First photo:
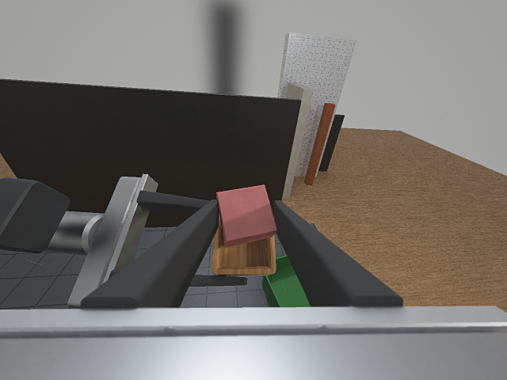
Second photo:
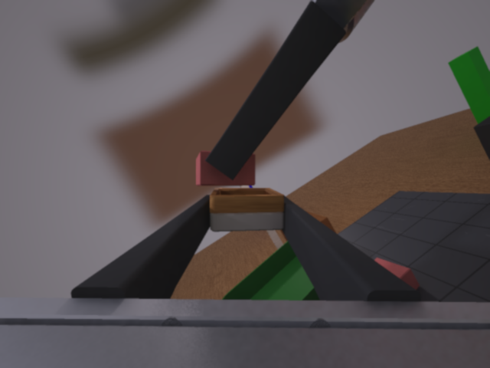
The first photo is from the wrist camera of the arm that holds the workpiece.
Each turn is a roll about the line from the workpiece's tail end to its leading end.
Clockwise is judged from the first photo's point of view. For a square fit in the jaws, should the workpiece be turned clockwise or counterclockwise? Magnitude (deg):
Clockwise, 13.6°
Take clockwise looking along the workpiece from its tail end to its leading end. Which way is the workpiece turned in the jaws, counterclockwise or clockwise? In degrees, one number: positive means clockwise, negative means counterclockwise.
-13.6
